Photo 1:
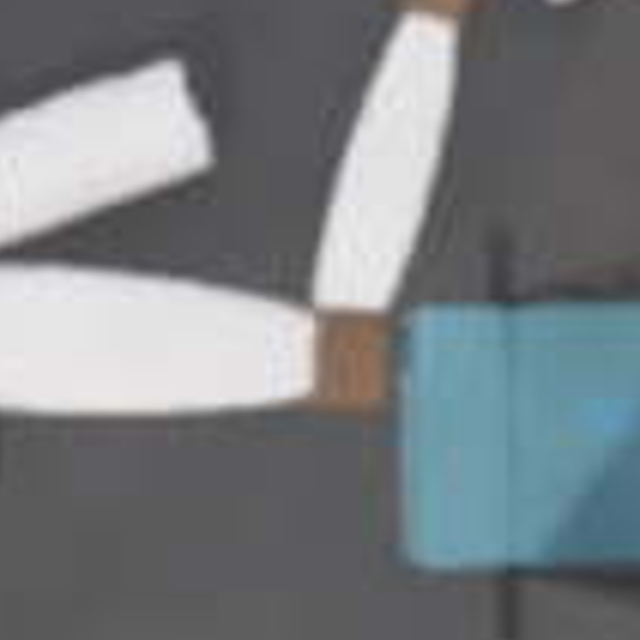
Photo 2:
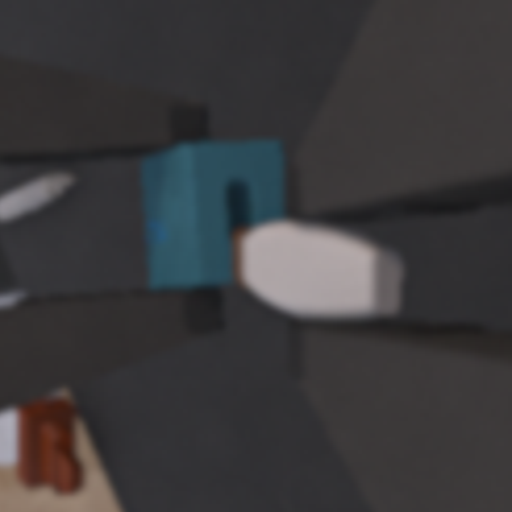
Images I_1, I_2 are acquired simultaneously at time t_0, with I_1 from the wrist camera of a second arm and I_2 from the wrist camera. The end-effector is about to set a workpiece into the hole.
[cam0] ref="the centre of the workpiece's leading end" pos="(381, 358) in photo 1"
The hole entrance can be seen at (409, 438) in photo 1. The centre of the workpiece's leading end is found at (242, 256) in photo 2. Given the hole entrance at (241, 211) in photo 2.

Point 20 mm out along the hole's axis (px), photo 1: (157, 444)
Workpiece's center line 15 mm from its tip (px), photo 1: (191, 347)
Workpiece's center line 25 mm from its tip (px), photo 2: (301, 267)
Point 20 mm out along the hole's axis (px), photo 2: (296, 200)
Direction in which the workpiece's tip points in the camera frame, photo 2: [-0.08, -0.10, 0.99]
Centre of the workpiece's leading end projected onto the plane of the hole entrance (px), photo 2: (236, 257)
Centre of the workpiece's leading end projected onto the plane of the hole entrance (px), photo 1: (409, 358)

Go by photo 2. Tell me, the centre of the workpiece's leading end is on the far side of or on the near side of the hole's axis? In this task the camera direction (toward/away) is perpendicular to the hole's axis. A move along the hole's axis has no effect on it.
Near side

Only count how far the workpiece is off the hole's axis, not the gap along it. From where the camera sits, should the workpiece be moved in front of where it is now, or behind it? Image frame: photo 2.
behind

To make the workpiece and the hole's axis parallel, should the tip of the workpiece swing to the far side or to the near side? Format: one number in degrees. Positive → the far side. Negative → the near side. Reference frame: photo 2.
-4

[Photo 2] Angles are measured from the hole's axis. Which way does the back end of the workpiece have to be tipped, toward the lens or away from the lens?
Away from the lens

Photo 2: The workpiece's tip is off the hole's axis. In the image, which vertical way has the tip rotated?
Up

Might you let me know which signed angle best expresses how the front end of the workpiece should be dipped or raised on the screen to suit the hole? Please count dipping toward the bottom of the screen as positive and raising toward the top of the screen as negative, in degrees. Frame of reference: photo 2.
+4°

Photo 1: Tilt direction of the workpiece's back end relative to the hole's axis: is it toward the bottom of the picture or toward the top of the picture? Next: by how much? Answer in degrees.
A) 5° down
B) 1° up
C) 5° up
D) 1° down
C
